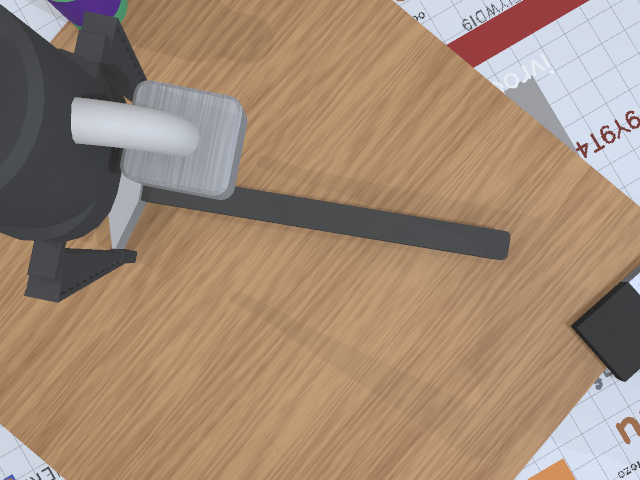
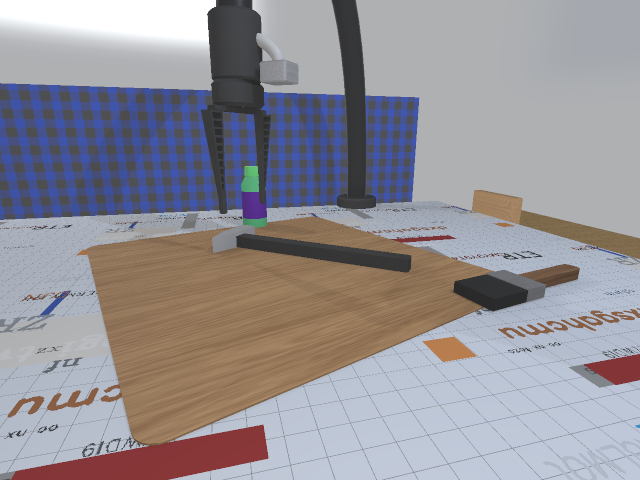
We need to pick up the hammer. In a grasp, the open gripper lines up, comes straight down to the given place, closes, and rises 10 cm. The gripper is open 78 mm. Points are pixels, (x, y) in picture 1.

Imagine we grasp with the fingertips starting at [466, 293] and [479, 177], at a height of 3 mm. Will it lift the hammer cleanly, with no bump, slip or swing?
No.
